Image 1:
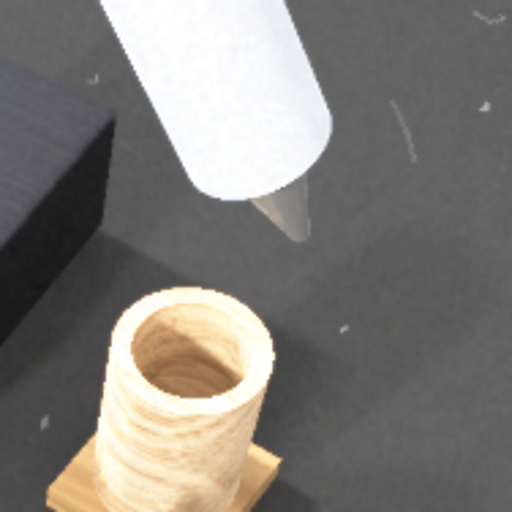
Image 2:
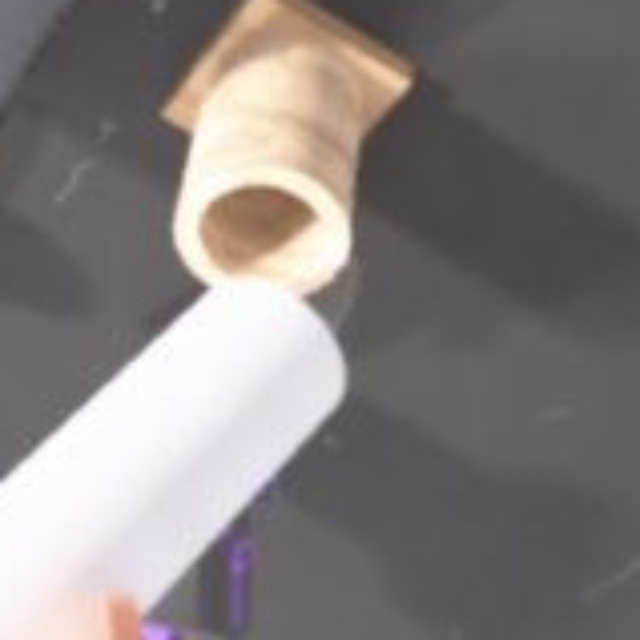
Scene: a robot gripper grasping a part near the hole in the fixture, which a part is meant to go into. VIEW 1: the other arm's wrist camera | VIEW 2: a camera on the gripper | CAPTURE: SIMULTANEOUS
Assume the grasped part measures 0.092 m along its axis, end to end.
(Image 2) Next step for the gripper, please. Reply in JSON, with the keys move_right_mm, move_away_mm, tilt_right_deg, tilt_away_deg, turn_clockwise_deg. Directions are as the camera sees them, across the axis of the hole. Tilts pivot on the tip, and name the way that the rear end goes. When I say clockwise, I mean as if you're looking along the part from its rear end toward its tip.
{"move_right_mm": -12.1, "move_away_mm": 9.4, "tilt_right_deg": 26, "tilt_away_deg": 1, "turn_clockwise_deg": 0}
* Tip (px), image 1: (300, 235)
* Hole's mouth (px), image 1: (191, 350)
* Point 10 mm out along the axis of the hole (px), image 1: (201, 306)
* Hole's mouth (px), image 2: (260, 235)
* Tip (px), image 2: (354, 266)
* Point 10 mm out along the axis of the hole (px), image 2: (253, 283)
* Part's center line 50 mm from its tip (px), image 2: (110, 511)
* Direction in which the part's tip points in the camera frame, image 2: [0.62, -0.50, 0.60]
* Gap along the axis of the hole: 15.6 mm
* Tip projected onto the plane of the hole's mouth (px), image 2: (361, 189)
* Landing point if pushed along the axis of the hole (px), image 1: (280, 306)
